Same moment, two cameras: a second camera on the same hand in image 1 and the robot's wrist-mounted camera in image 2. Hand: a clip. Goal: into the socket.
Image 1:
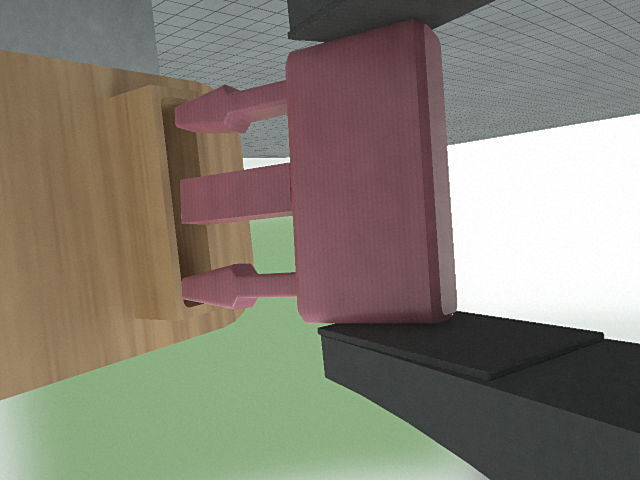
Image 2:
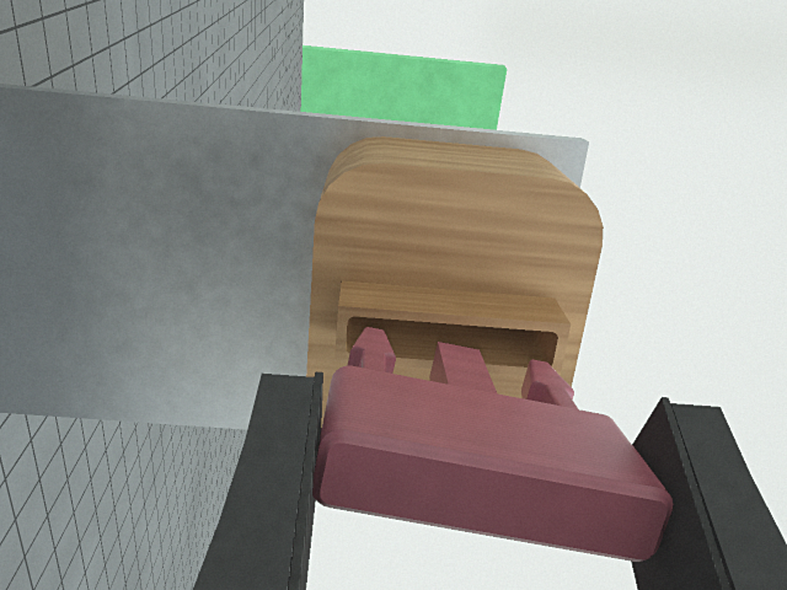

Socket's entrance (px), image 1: [188, 202]
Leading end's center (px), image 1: [191, 203]
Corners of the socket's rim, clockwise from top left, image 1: [159, 95], [192, 100], [214, 300], [184, 308]
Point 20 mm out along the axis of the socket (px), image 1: [279, 191]
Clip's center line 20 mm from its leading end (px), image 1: [296, 189]
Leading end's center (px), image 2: [453, 362]
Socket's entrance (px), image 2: [451, 343]
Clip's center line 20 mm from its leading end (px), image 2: [469, 415]
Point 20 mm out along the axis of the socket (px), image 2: [466, 406]
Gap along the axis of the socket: 3 mm
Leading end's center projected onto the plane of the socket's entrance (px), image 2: [452, 354]
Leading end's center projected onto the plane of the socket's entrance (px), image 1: [179, 204]
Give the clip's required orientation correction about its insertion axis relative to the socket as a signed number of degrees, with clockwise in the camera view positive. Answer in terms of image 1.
-7°
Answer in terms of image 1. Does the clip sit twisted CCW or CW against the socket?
It sits twisted 7° CW.
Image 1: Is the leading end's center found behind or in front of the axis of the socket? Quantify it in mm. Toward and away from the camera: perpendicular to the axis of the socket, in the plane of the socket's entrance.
2 mm in front
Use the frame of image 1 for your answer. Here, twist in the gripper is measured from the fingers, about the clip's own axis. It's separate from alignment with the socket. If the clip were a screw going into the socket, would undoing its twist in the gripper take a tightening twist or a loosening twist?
It would take a loosening twist of 7 degrees.
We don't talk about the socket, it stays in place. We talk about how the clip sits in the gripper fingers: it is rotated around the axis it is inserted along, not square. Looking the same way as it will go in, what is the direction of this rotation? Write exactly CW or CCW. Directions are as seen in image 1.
CW
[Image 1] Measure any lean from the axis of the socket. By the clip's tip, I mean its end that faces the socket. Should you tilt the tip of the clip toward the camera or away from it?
away
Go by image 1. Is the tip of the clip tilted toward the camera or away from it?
toward
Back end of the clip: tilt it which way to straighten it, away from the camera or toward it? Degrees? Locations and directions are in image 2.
Away from the camera, 7°
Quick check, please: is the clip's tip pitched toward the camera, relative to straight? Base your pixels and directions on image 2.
No
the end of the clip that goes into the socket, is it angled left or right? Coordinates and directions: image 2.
left
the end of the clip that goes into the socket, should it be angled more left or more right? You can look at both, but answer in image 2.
right
